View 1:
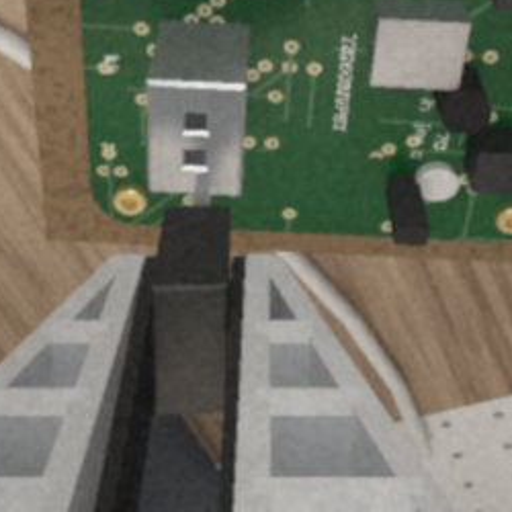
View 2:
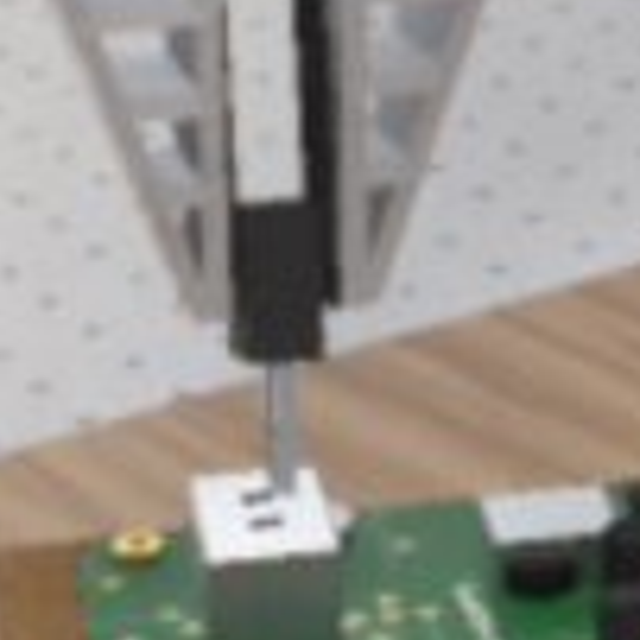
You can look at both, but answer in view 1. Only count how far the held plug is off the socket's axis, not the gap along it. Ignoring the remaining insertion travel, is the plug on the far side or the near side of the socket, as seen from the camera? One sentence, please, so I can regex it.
It is on the far side.
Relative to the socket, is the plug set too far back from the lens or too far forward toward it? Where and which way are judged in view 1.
Too far back from the lens, 5 mm.
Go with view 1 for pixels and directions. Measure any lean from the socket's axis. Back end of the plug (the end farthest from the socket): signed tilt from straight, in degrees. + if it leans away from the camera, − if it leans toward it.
-17°
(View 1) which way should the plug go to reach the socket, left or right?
left
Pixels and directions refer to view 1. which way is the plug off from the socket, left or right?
right
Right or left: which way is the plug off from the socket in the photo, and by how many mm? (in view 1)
Right, 2 mm
